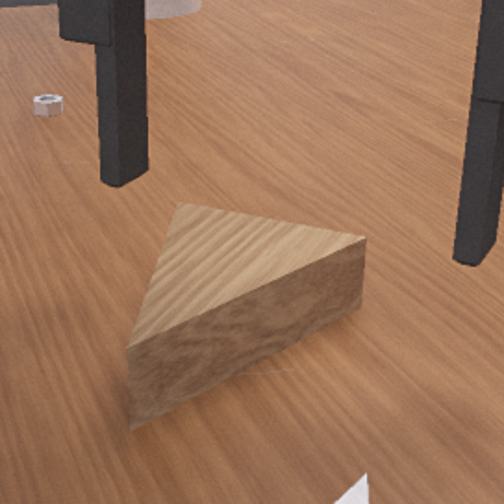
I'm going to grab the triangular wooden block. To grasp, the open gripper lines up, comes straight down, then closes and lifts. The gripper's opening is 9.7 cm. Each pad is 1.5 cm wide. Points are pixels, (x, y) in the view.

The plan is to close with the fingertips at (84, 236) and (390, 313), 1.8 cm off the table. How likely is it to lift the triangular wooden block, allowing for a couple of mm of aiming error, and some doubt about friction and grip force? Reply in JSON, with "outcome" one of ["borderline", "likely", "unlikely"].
{"outcome": "likely"}
